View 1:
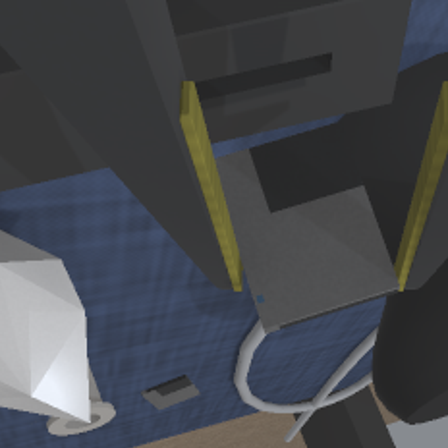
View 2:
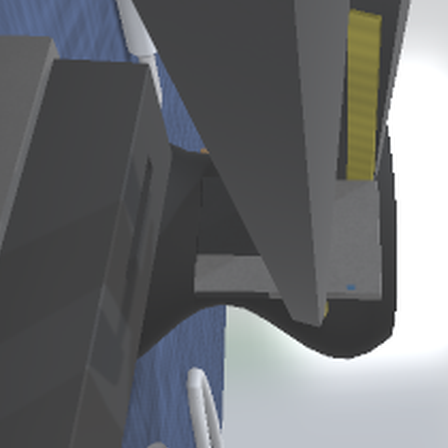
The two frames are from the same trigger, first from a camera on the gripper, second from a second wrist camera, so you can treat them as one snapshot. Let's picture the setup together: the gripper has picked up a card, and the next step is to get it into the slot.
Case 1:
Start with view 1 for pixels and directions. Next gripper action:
Swing the card's rear end 3 degrees left, pivoting on its leading end. Shift the card 3.9 mm closer to the camera. Then slide it straight in.
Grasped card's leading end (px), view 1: (274, 143)
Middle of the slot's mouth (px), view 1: (258, 78)
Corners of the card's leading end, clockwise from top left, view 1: (207, 159), (340, 120), (339, 128), (210, 167)
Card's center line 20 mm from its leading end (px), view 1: (310, 247)
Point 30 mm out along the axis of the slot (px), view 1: (304, 237)
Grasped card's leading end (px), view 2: (198, 235)
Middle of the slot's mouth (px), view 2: (139, 219)
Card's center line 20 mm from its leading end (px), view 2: (312, 237)
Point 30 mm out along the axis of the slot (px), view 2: (314, 228)
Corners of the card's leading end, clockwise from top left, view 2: (202, 177), (203, 184), (194, 297), (193, 291)
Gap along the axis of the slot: 9.5 mm
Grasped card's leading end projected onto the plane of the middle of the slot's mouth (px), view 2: (144, 232)
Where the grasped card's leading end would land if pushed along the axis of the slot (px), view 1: (261, 96)
